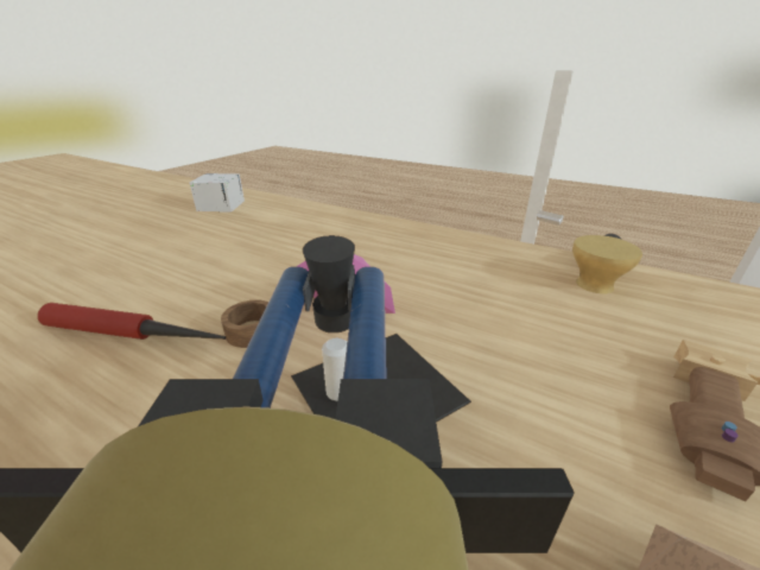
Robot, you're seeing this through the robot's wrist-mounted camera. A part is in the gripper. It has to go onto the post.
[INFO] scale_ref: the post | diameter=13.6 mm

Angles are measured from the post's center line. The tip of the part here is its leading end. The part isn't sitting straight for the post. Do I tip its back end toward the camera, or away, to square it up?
Away
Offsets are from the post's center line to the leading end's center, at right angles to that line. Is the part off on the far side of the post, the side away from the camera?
Yes
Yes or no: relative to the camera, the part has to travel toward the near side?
Yes
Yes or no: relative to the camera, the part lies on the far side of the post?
Yes
